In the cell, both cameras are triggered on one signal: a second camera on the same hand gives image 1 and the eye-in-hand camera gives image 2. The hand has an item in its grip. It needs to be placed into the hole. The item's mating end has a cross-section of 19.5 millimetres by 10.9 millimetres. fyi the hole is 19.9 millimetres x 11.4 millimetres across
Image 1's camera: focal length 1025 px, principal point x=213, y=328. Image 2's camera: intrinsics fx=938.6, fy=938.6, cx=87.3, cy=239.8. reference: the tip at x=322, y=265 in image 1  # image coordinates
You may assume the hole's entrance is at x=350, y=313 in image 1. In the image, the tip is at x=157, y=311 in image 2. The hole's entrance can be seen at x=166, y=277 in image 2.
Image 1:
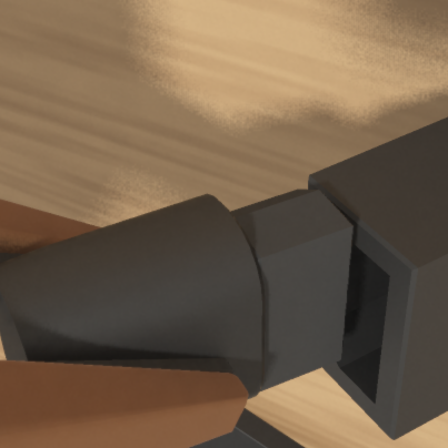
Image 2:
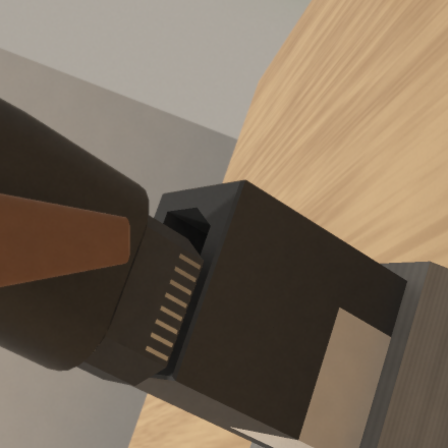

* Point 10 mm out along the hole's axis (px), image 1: x=275, y=349
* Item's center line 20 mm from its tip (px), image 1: x=153, y=326
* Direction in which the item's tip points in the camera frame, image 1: [0.90, -0.33, 0.29]
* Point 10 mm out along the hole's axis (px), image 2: x=105, y=244
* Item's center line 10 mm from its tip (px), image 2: x=97, y=278
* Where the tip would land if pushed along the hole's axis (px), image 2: x=167, y=316
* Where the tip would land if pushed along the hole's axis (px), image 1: x=334, y=260
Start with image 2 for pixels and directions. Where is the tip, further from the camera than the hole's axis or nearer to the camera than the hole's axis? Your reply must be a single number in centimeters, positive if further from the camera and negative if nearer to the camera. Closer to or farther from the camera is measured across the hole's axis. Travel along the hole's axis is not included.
-0.5
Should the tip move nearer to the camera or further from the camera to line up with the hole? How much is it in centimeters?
0.5 cm further
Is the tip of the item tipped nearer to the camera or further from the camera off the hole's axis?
Further
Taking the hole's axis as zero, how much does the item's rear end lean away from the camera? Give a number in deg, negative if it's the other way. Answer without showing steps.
-6
